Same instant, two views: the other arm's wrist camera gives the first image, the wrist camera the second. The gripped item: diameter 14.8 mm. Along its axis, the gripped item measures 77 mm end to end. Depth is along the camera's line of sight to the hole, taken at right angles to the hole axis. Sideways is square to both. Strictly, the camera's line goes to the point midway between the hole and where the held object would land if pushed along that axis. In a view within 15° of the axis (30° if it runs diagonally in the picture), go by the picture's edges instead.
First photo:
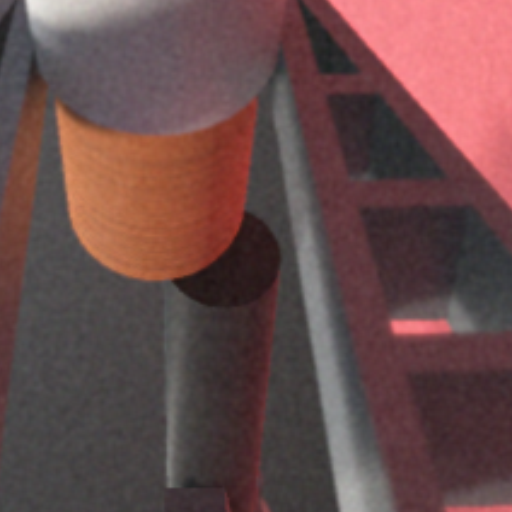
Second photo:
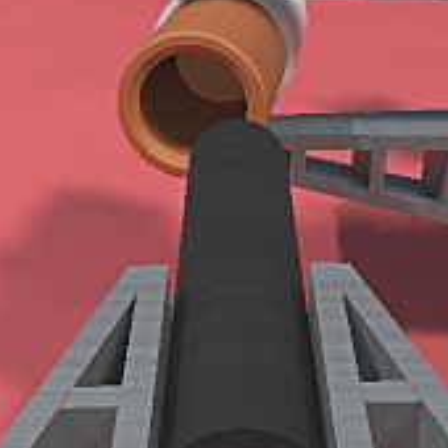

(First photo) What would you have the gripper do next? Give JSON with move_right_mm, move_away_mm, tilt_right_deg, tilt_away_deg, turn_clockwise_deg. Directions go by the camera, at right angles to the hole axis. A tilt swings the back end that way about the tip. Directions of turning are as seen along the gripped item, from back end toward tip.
{"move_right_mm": -8.6, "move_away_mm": 6.7, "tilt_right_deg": -1, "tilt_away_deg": 8, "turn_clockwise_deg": 0}
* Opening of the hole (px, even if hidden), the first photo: [156, 197]
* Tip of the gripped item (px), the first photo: [221, 254]
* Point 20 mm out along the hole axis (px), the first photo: [156, 269]
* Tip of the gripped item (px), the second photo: [238, 166]
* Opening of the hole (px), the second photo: [191, 108]
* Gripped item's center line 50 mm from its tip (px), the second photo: [240, 336]
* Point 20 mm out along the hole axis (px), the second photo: [165, 152]
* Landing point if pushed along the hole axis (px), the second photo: [238, 163]
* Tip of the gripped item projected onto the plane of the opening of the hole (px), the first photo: [222, 249]
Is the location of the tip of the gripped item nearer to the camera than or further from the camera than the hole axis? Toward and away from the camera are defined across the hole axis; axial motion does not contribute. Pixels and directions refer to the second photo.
Further
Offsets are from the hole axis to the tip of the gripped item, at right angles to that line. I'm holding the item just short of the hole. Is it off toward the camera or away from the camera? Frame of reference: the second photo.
It's off away from the camera.
